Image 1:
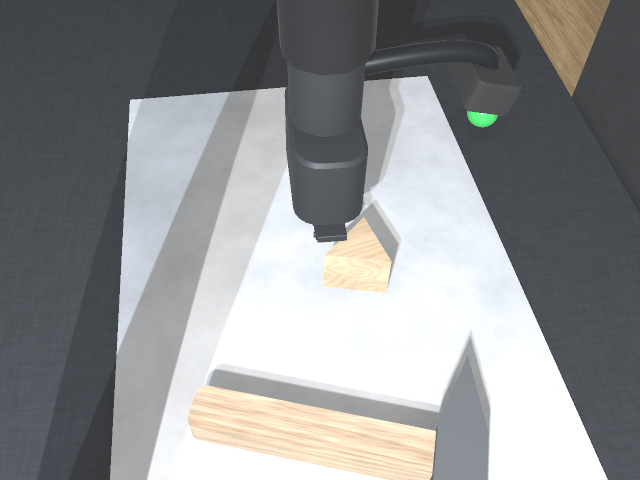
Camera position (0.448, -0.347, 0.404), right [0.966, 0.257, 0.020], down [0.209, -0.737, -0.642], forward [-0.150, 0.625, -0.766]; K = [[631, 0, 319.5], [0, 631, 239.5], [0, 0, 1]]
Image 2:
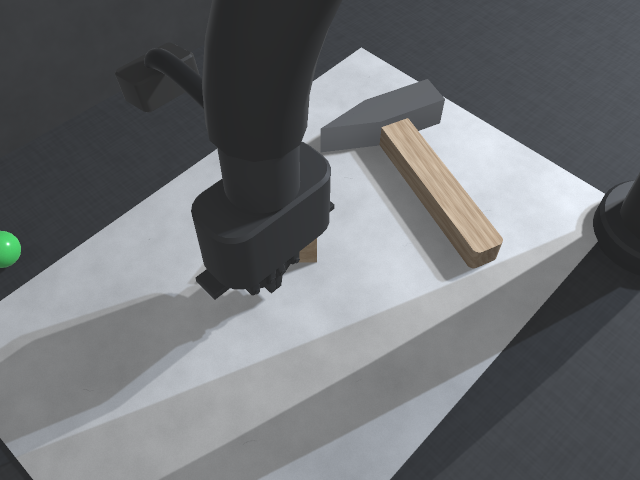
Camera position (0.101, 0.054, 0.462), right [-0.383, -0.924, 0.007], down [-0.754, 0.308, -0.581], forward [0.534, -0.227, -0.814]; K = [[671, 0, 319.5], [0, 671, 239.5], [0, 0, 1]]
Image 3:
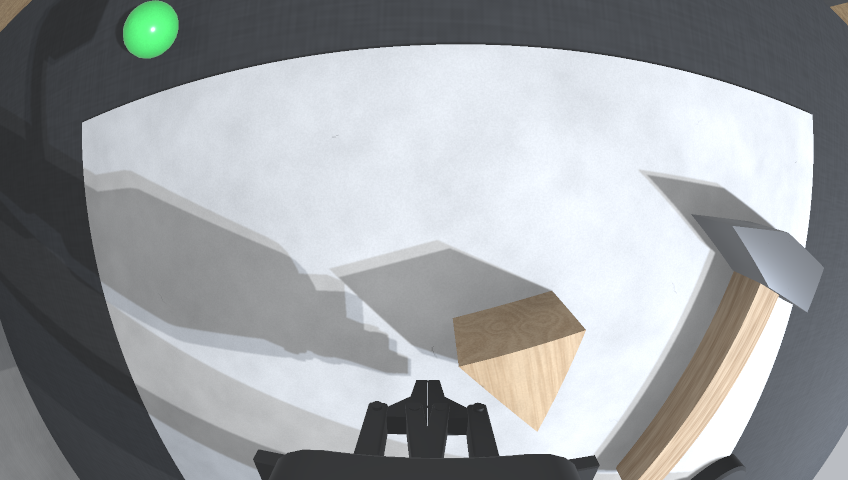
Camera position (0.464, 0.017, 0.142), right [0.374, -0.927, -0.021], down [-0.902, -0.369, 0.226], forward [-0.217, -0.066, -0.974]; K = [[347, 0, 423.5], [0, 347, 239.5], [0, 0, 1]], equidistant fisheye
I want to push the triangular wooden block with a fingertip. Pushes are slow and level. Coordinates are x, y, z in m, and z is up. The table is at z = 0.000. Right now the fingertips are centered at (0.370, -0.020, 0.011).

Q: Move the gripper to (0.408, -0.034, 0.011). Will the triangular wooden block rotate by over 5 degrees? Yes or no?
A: Yes
